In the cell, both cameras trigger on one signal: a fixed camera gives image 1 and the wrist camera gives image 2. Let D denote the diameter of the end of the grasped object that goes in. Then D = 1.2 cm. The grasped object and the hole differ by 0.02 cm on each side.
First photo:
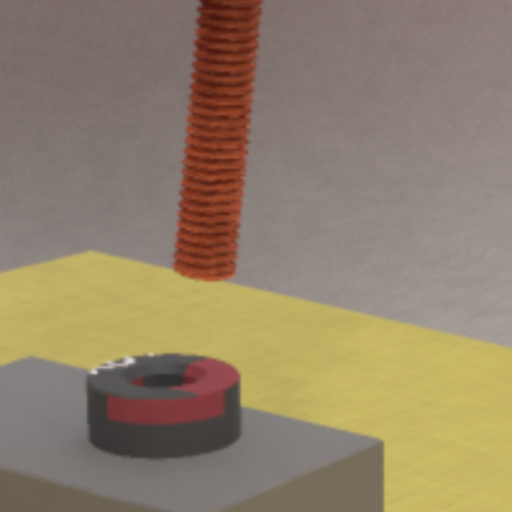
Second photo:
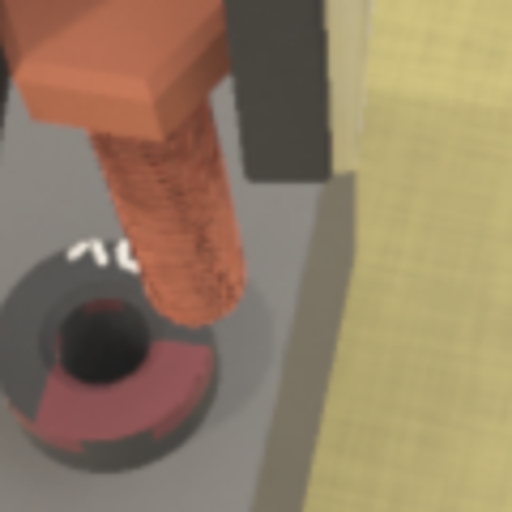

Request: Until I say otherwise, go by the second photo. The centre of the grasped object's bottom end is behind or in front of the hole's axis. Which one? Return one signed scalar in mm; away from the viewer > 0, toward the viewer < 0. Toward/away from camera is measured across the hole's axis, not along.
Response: -4.8
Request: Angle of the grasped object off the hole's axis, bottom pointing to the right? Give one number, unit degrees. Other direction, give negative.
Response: +2
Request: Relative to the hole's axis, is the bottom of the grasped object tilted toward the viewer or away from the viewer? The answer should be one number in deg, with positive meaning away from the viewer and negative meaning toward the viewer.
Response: +7
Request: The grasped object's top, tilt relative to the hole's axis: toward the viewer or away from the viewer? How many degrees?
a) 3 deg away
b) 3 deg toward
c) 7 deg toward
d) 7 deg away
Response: c
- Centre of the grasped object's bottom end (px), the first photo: (203,271)
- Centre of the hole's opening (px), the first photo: (163,374)
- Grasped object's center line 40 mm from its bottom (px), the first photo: (224,64)
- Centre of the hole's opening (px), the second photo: (101,335)
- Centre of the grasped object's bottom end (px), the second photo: (196,279)
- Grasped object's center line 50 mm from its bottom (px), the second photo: (141,88)
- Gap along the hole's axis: 16.6 mm
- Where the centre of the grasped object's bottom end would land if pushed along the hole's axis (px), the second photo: (209,340)
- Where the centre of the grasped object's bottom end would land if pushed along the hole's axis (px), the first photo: (206,356)
